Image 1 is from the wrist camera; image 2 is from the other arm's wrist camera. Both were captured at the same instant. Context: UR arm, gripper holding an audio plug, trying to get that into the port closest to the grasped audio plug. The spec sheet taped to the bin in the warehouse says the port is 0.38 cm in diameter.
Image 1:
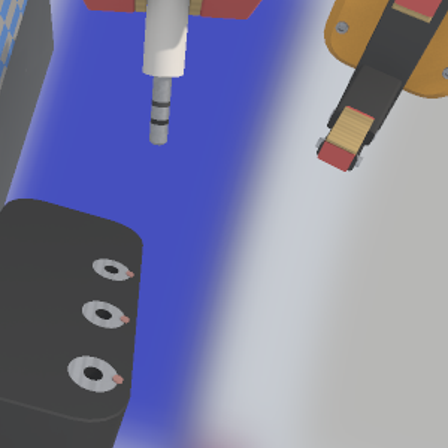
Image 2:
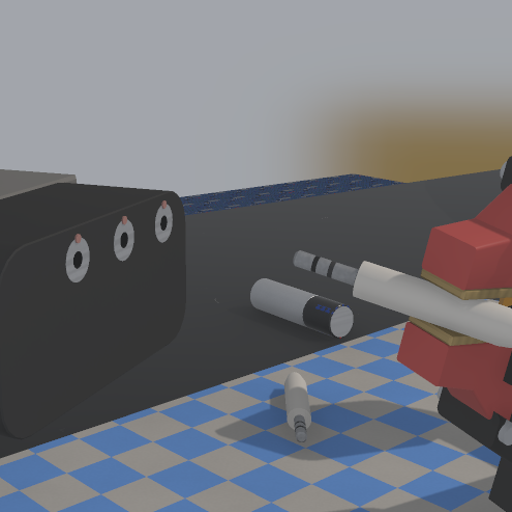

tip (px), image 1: (157, 143)
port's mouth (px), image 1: (103, 314)
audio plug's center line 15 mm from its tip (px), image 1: (163, 67)
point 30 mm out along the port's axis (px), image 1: (142, 191)
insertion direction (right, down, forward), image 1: [-0.27, 0.91, 0.32]
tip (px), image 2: (295, 257)
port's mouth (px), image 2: (124, 240)
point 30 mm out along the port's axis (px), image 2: (244, 253)
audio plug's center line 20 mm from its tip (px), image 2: (388, 288)
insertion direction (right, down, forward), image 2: [-0.86, -0.05, 0.51]
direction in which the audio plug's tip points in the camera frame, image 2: [-0.85, -0.26, 0.45]
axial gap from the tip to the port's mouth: 41.0 mm
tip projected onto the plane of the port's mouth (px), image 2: (126, 238)
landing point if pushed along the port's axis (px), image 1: (103, 317)
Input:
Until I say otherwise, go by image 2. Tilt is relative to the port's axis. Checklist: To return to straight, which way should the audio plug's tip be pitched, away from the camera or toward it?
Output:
The tip should be pitched 4.5° away from the camera.
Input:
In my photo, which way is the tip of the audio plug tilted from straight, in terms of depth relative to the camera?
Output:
Toward the camera
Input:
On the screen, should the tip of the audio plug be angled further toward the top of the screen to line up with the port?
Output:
No
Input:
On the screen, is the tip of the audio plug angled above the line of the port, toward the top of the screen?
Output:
Yes
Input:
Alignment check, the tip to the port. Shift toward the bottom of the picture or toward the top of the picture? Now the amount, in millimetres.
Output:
0.4 mm down
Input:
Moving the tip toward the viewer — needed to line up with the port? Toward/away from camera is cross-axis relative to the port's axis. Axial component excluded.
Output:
yes
